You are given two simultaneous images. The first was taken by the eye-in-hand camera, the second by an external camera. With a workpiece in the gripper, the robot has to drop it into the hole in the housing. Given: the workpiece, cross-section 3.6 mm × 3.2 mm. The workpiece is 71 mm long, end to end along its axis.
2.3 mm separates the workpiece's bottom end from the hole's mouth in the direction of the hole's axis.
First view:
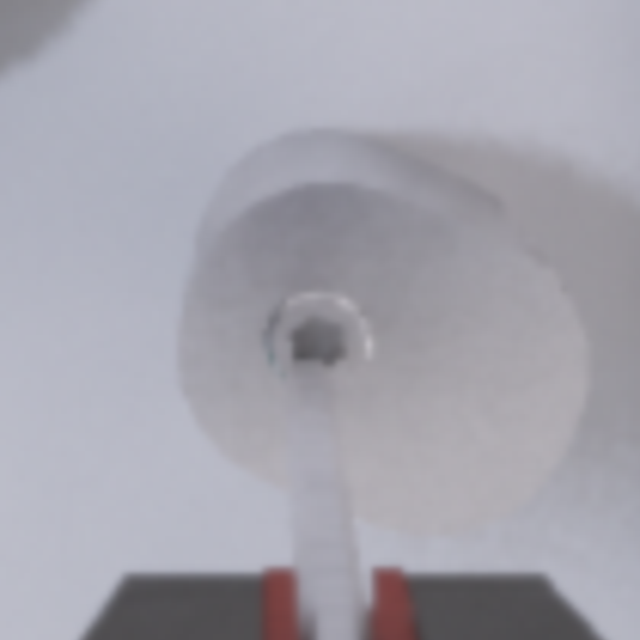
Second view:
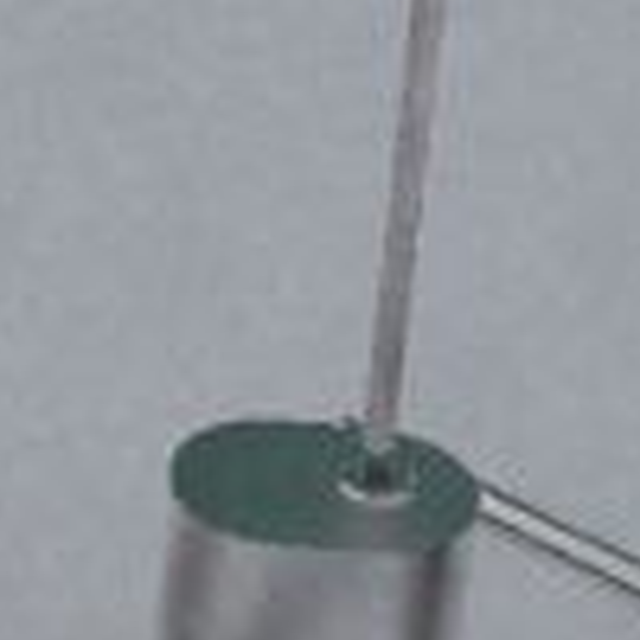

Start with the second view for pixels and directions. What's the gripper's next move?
Roll the workpiece 23° clockwise, as seen from its back end. Shift the workpiece 0.24 cm nearer to the camera. Then push it straight in.
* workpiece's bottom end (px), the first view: x=308, y=380
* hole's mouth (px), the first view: x=318, y=344
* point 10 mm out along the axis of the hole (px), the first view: x=321, y=372
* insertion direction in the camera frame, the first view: [0.00, -0.30, 0.95]
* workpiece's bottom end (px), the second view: x=377, y=445
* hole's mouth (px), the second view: x=376, y=478
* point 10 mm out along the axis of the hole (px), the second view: x=386, y=392
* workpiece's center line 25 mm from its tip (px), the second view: x=402, y=231
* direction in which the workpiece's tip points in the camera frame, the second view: [-0.06, 0.88, 0.48]
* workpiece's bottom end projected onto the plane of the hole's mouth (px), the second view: x=375, y=465
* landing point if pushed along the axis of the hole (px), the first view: x=307, y=374
